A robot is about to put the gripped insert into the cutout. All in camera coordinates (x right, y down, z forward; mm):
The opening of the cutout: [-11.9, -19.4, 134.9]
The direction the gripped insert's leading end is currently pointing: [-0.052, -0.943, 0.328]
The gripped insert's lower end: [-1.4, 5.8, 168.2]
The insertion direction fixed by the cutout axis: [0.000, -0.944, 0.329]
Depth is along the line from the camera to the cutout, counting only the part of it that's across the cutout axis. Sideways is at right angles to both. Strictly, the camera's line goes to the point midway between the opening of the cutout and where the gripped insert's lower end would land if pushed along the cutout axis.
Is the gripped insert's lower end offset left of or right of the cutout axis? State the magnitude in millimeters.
right, 12 mm
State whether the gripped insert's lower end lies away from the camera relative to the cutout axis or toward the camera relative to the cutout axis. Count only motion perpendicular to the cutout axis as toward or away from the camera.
away
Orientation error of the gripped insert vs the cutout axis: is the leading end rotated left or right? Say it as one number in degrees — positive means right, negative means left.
-3
